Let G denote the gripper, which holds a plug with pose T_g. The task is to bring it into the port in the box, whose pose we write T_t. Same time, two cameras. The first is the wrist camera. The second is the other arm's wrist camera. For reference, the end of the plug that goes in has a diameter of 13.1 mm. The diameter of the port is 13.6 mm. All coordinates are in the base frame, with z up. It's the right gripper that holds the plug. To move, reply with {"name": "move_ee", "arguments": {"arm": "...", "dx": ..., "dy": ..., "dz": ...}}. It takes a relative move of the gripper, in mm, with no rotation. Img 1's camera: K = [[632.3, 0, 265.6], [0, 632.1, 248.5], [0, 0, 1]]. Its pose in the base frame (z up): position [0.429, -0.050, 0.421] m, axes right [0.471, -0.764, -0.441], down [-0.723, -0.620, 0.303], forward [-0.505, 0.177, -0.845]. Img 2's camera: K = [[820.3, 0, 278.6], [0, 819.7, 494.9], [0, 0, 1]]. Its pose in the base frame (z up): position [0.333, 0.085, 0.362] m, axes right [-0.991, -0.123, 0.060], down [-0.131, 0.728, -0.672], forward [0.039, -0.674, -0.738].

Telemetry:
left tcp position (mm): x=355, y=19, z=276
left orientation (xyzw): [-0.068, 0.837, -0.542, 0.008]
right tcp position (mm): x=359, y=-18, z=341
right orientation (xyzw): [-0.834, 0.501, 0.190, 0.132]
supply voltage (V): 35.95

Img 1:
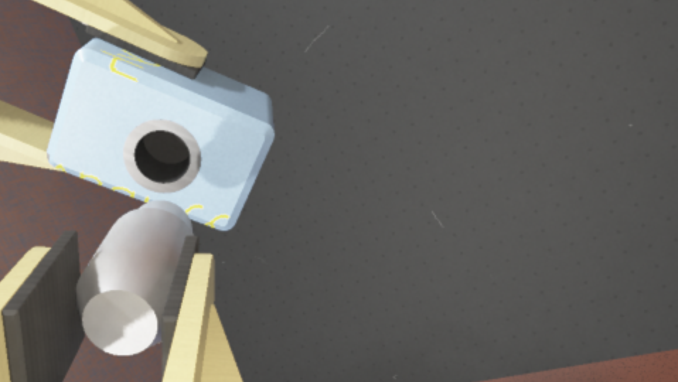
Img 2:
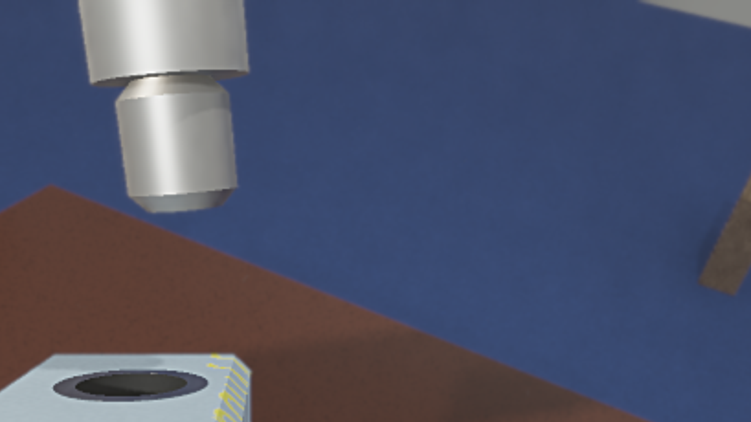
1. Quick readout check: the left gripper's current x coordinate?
355 mm
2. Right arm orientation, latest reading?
[-0.834, 0.501, 0.190, 0.132]
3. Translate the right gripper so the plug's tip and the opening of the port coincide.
{"name": "move_ee", "arguments": {"arm": "right", "dx": 4, "dy": 15, "dz": -16}}
